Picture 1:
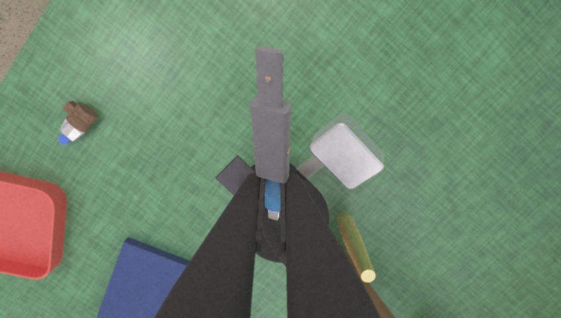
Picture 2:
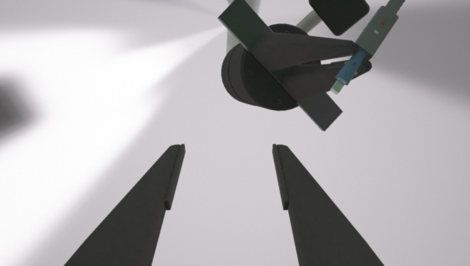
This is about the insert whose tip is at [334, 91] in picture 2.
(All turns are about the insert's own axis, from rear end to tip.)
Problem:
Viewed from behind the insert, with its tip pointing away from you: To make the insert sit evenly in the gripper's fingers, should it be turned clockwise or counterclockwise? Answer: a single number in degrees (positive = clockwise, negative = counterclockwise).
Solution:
-19.1
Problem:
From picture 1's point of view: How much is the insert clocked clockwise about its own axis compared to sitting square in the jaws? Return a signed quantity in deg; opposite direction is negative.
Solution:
+19.1
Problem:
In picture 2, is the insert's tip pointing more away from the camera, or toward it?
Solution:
toward
